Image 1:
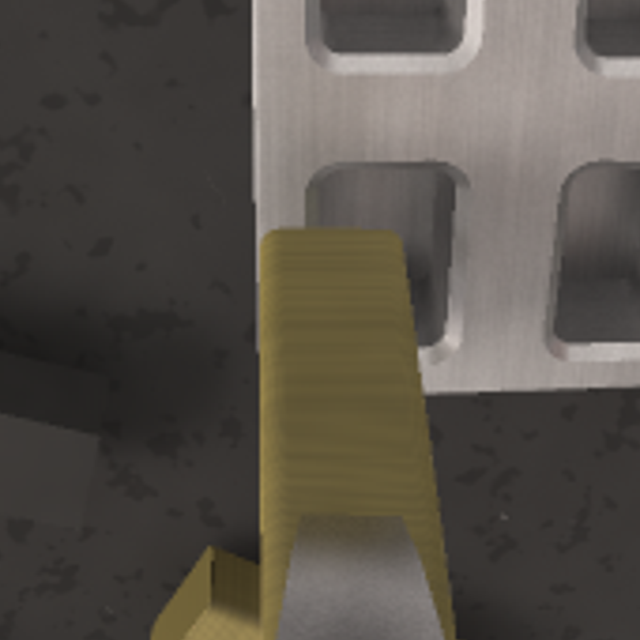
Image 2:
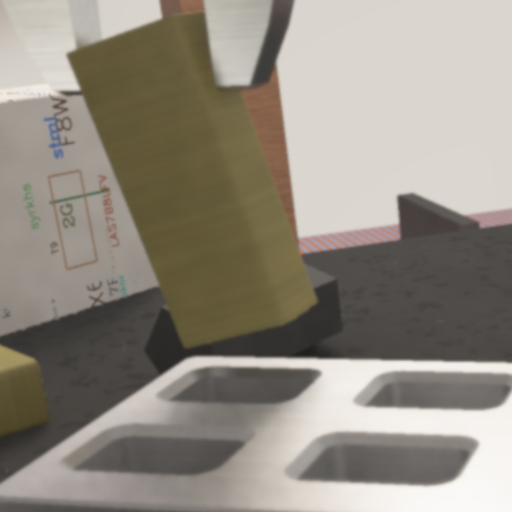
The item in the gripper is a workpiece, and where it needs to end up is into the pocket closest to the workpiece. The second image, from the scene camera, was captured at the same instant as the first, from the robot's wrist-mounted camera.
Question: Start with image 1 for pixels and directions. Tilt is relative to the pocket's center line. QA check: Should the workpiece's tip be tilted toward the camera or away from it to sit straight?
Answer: The tip should be tilted 14° away from the camera.
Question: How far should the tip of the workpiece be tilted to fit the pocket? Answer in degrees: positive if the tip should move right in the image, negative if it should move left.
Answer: -2°
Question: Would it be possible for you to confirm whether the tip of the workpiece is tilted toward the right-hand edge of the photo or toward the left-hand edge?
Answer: It is tilted toward the right-hand edge.
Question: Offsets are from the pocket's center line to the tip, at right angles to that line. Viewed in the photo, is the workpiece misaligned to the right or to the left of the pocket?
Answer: Left
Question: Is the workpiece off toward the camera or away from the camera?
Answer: toward the camera
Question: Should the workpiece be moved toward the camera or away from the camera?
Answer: away from the camera
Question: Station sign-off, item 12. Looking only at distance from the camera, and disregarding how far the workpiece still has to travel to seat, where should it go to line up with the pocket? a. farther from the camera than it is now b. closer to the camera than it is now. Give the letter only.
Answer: a
